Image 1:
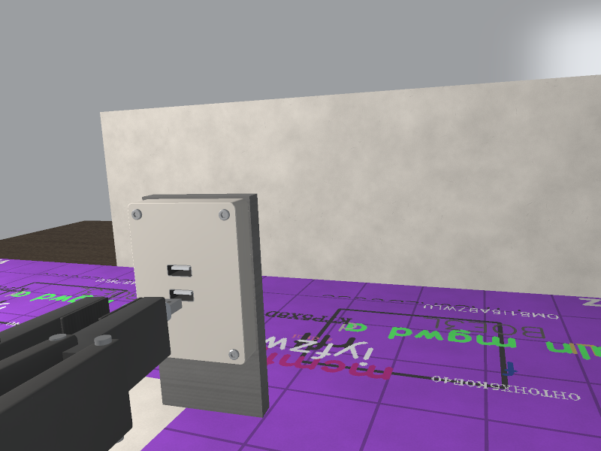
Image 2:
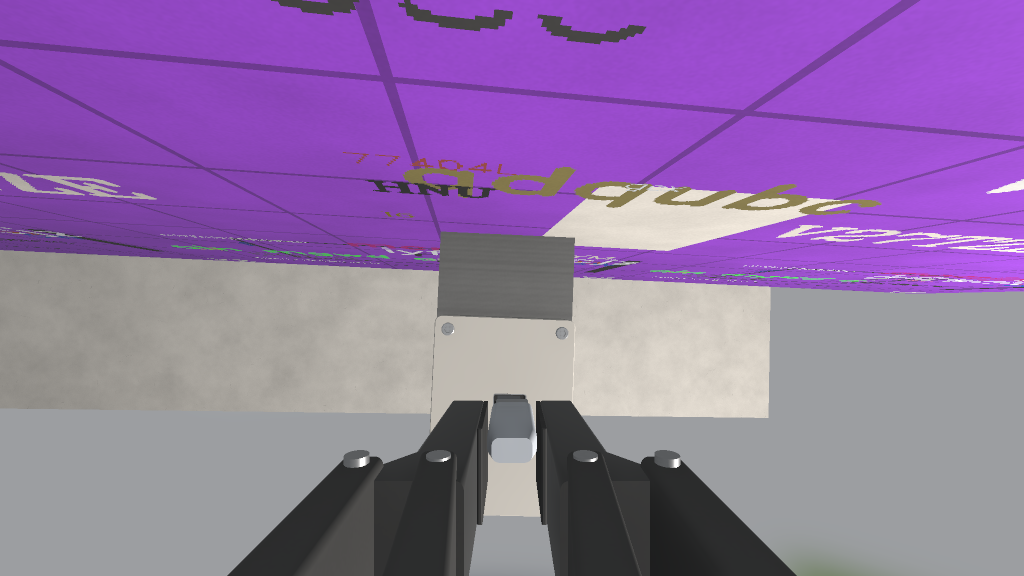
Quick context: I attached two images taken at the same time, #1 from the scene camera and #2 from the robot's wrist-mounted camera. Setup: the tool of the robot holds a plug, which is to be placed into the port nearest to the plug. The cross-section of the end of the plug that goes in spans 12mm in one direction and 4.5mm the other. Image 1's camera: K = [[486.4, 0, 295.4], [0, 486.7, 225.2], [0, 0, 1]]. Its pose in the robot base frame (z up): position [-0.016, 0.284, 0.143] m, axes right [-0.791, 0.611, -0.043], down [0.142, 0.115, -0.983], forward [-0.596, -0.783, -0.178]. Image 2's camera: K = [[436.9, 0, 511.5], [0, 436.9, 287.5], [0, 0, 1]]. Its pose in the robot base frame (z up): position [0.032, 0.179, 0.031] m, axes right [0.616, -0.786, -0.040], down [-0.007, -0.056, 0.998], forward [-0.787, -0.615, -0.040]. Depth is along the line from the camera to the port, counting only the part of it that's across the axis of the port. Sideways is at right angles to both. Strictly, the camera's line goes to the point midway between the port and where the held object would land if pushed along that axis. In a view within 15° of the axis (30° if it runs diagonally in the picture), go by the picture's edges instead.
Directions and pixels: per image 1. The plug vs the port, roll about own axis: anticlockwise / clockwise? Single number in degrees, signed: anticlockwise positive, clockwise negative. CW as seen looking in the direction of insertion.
2
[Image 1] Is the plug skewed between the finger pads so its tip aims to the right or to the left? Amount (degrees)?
Hard to tell from this view: probably between 11° left and 21° right. A closer look or another angle would help.
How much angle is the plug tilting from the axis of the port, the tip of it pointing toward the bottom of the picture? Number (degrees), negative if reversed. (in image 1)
1
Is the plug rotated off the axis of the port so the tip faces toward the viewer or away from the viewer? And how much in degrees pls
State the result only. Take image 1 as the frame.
Away, 3°
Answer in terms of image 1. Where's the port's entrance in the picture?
(181, 295)
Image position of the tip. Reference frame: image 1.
(170, 303)
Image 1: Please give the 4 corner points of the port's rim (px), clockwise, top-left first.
(169, 289), (192, 290), (193, 301), (170, 299)
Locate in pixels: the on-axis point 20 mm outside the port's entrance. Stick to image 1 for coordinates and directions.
(158, 309)
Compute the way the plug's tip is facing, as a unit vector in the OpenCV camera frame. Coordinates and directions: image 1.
[0.25, -0.14, 0.96]
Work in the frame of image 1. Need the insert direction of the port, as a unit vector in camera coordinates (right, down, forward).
[0.28, -0.18, 0.94]
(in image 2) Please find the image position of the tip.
(512, 404)
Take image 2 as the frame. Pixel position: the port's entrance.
(509, 401)
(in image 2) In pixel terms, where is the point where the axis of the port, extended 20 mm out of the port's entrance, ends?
(511, 413)
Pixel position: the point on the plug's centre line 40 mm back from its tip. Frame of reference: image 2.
(512, 441)
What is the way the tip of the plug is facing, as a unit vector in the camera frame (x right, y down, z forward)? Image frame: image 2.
[0.00, 0.00, 1.00]
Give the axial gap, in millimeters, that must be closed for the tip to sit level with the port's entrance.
9.5 mm
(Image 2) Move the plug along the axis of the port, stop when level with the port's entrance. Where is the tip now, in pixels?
(511, 399)
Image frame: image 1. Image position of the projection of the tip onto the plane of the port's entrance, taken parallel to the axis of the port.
(180, 296)
